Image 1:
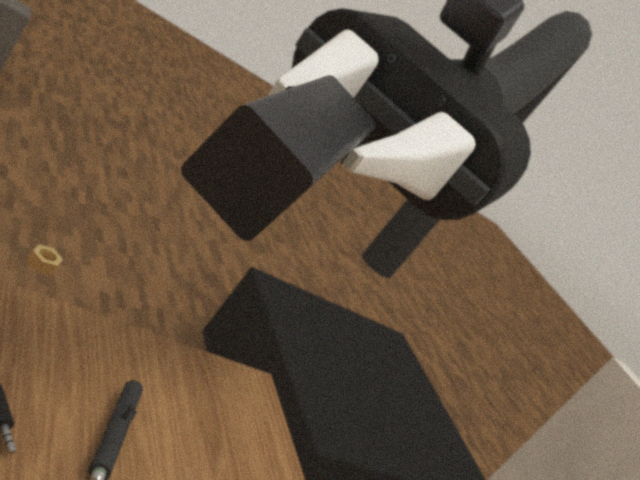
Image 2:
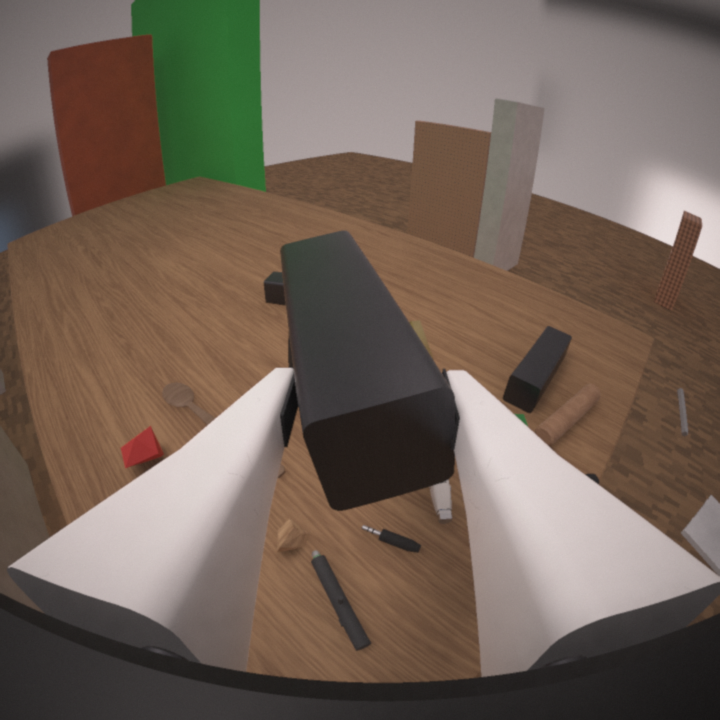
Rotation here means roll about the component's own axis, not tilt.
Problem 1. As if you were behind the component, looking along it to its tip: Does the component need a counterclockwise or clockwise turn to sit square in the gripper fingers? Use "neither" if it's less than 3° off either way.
Clockwise

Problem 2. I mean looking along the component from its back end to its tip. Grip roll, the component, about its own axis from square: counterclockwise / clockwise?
Counterclockwise
